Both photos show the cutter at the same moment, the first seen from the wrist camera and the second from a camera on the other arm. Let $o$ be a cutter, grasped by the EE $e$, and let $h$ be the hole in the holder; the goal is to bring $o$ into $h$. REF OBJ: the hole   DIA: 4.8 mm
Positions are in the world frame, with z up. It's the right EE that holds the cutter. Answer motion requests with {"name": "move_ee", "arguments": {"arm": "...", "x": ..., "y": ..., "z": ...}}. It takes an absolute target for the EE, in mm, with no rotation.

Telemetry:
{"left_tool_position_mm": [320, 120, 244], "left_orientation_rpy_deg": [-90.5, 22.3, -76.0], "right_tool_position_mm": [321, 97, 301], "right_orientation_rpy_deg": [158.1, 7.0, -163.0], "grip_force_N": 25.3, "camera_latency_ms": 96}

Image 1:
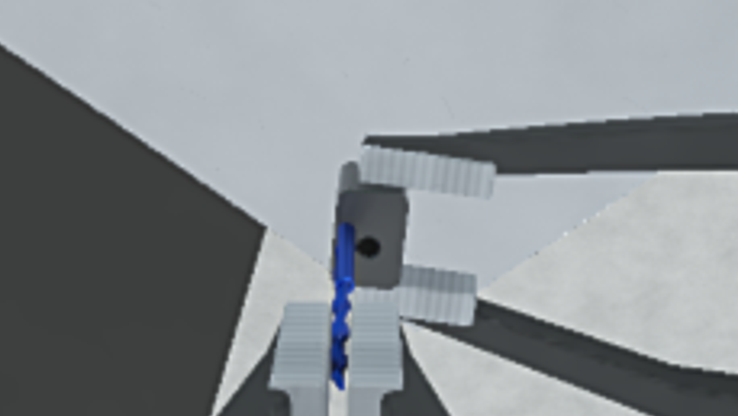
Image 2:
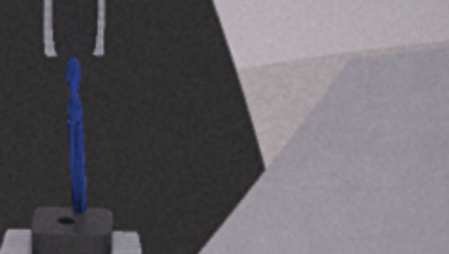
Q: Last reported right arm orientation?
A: [158.1, 7.0, -163.0]
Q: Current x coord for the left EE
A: 320 mm
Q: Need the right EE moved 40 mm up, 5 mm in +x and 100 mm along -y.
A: {"name": "move_ee", "arguments": {"arm": "right", "x": 326, "y": -3, "z": 341}}
